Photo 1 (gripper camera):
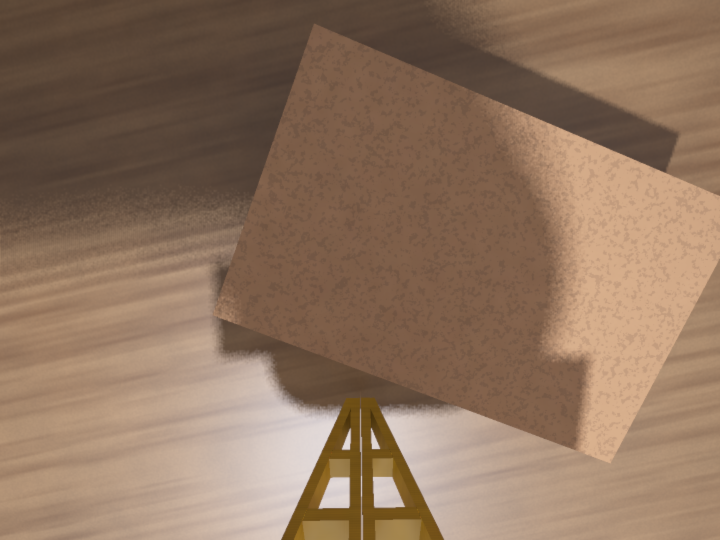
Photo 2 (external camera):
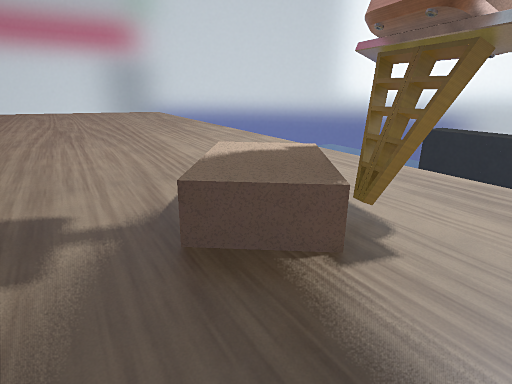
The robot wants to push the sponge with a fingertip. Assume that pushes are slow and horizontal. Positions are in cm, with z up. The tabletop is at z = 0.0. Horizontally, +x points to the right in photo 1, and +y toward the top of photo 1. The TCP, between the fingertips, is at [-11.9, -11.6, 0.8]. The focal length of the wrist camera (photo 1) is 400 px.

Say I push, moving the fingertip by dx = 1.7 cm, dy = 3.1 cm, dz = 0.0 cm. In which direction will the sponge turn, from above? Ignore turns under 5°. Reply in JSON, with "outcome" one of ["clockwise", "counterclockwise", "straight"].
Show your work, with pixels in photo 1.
The push goes from [360, 406] to [416, 309].
In photo 1, it goes mostly up.
The center of mass is at [459, 255]. Projected to the push's height, it's at [452, 252].
The push's line passes through the center of mass.
Pushing up, through the center of mass, slides it with almost no turn.
Answer: {"outcome": "straight"}
